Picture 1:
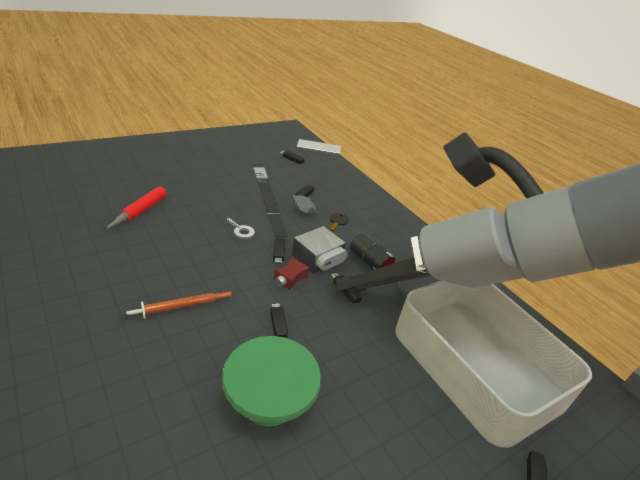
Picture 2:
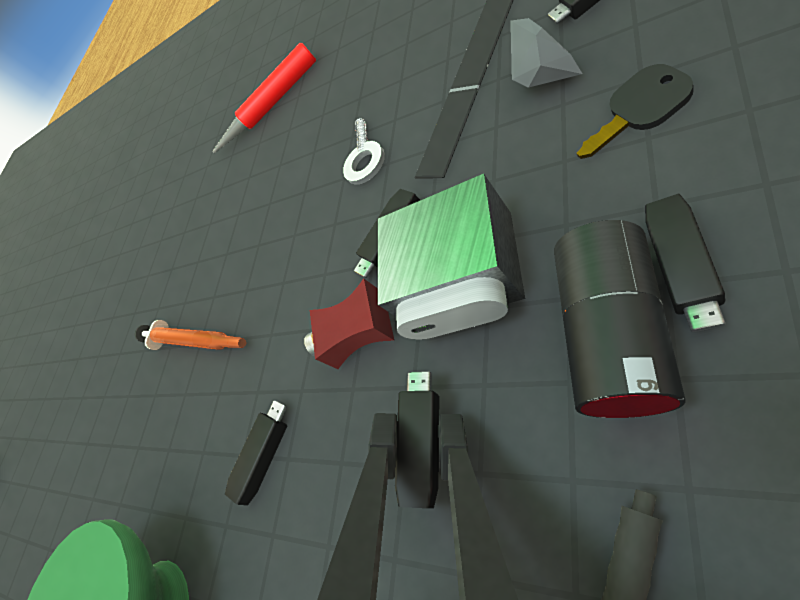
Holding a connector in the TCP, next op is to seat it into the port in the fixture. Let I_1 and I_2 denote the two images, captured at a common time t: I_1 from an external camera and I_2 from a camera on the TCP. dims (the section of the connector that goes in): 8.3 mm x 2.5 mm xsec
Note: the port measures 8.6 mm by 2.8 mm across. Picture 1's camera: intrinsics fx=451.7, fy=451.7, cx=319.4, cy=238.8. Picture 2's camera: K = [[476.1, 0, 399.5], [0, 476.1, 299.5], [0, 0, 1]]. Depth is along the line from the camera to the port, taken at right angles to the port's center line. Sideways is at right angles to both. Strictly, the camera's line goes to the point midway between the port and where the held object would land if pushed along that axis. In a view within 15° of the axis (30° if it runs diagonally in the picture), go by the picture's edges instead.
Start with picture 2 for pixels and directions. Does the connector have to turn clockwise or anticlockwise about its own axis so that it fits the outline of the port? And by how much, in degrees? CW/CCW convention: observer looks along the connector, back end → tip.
anticlockwise, 12.8 degrees
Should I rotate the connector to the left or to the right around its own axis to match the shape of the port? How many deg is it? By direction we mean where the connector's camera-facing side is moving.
left, 12.8 degrees
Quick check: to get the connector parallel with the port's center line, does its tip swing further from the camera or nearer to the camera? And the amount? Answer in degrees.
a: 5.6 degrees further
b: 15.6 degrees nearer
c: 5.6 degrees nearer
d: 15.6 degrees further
a
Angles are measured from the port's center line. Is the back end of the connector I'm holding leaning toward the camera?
No.
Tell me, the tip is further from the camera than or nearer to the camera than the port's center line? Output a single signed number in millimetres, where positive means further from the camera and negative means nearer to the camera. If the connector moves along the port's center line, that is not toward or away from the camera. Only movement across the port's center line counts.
4.3
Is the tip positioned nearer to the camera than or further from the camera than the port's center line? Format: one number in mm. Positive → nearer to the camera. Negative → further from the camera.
-4.3
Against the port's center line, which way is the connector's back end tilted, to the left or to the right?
left
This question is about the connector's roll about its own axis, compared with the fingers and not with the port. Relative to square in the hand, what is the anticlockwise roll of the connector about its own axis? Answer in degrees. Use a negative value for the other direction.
17.7
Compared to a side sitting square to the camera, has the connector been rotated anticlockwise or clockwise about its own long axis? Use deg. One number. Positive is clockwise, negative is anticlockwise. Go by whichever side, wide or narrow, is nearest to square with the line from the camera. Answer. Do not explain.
-17.9
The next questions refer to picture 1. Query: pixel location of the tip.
(334, 274)
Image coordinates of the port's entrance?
(328, 263)
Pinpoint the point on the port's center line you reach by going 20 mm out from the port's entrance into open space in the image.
(340, 273)
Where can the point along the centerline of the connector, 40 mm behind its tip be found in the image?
(356, 299)
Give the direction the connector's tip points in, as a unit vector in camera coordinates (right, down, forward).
[-0.56, -0.59, 0.58]
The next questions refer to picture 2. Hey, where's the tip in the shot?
(419, 372)
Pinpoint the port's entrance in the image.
(423, 328)
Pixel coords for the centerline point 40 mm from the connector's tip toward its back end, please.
(416, 499)
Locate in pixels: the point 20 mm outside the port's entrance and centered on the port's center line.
(426, 384)
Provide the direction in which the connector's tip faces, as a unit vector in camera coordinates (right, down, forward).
[0.04, -0.92, 0.38]
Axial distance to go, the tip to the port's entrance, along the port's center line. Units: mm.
14.5 mm
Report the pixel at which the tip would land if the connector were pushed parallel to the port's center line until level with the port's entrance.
(417, 333)
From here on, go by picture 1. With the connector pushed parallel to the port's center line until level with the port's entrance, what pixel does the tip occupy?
(325, 266)
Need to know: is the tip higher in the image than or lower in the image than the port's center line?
lower
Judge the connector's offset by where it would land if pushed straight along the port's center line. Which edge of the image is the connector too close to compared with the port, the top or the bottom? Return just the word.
bottom
